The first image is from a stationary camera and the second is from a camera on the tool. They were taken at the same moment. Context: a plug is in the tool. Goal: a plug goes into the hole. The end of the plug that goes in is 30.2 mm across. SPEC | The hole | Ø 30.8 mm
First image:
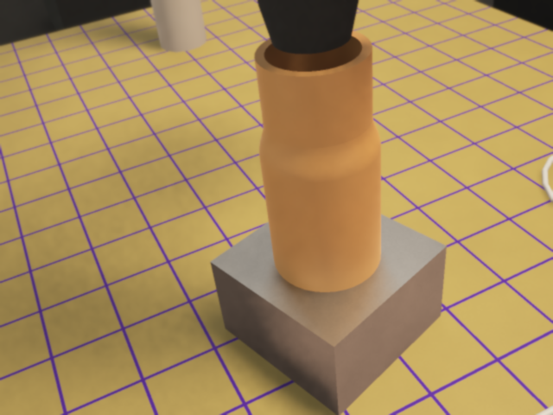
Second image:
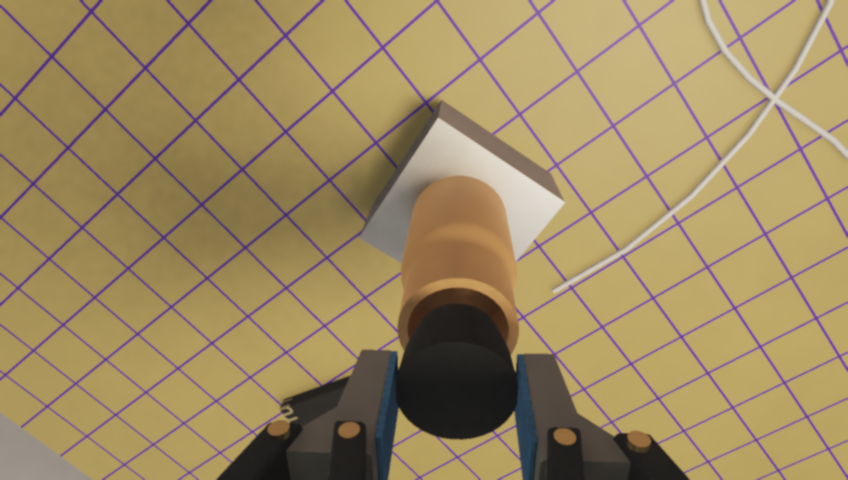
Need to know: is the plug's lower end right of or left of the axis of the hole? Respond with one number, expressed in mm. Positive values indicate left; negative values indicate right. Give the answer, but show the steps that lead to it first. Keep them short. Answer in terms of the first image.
Leading end at [311, 37], hole at [312, 49]
Gap along the axis ≈ 4.1 mm
Pushed straight in, it lands at [312, 49]
Its miss has a component of 0.5 px left
Scale that way ≈ 3.2 px/mm
Offset = 0.5 / 3.2 = 0.2 mm
Answer: 0.2
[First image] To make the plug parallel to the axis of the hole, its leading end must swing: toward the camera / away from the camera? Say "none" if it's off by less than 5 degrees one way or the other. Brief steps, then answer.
Leading end at [311, 37]
10 mm back along its center line: [309, 5]
If it were straight, that would be at [309, 5]
The difference has a component of 0.0 px away from the camera
At about 1.18 px/mm, that's 0.0 / 1.18 = 0.0 mm
Its tail end leans asin(0.0 / 10) = 0° that way
Answer: none
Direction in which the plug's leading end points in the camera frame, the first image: [0.10, 0.79, 0.60]
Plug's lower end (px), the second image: [457, 339]
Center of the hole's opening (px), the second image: [457, 331]
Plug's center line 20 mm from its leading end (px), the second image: [456, 383]
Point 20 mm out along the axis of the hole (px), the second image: [457, 373]
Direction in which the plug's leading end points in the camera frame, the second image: [0.05, -0.42, 0.91]
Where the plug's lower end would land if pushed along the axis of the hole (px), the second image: [457, 331]
